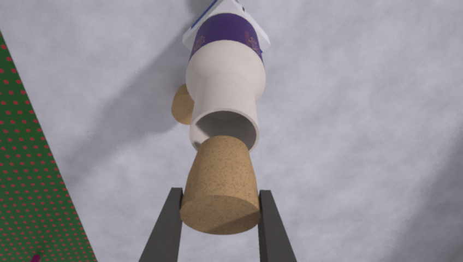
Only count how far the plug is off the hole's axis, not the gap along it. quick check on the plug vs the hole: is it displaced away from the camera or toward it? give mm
away from the camera, 8 mm

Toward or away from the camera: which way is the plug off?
Away from the camera

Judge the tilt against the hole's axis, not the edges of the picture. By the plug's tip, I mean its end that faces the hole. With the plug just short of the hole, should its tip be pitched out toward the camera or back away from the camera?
Back away from the camera

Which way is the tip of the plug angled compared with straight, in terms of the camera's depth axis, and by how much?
Toward the camera, 5°
